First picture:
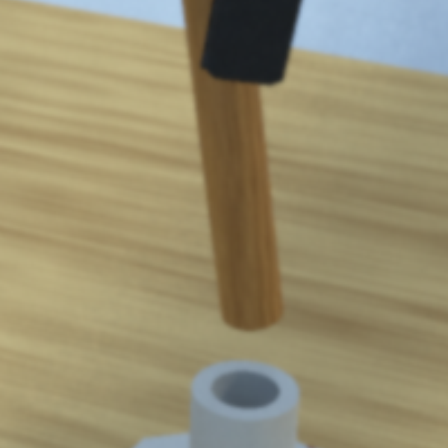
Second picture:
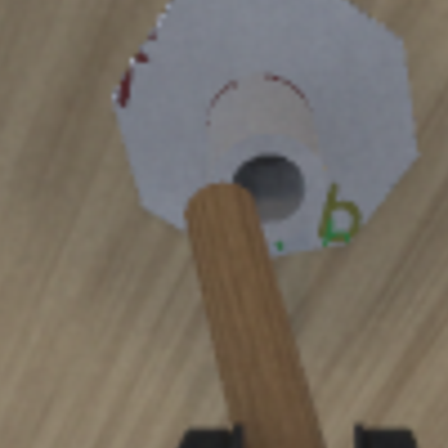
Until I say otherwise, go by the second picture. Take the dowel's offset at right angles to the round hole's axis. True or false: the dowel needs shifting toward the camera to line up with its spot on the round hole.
False
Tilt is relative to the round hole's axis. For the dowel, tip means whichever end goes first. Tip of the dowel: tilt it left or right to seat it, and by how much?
Right by 6°
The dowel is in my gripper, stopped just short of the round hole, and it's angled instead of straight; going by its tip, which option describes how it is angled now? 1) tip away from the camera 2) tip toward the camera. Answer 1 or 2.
2
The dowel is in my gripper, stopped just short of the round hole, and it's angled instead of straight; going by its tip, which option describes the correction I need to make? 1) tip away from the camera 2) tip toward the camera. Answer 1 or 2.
1
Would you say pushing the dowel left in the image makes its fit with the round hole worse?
Yes
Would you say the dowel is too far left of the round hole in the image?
Yes
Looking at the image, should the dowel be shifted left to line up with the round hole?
No
